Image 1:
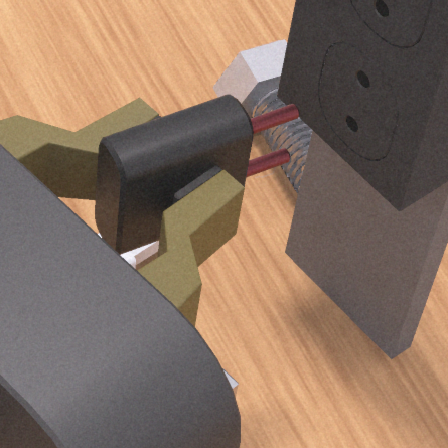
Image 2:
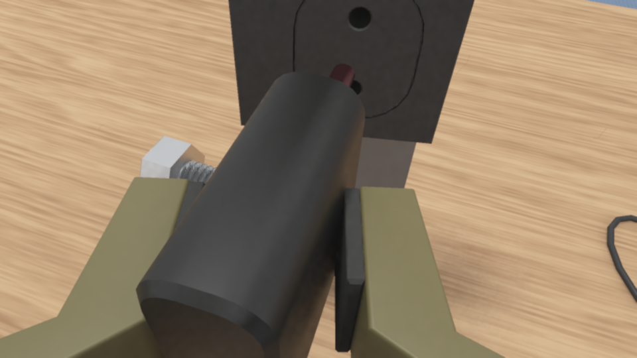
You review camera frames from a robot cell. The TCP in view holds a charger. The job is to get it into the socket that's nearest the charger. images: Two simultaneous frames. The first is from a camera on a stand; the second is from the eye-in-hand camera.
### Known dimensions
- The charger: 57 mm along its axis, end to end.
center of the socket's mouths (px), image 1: (357, 102)
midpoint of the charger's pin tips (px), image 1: (291, 132)
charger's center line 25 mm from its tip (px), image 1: (211, 161)
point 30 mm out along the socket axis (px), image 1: (276, 150)
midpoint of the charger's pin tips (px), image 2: (340, 112)
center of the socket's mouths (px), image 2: (355, 56)
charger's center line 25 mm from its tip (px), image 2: (302, 198)
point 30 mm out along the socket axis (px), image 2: (349, 136)
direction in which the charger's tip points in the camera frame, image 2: [0.30, -0.68, 0.67]
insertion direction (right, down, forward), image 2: [0.10, -0.71, 0.70]
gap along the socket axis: 23 mm
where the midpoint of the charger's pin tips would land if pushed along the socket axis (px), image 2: (346, 55)
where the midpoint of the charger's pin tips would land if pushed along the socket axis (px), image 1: (351, 97)
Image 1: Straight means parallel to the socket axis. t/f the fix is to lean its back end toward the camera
true
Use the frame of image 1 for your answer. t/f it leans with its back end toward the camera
false
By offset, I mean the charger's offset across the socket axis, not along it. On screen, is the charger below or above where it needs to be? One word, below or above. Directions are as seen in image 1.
above
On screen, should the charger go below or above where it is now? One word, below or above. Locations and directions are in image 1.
below
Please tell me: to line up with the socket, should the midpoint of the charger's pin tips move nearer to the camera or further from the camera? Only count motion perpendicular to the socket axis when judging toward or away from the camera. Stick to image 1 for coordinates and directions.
nearer
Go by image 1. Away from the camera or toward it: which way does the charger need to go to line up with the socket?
toward
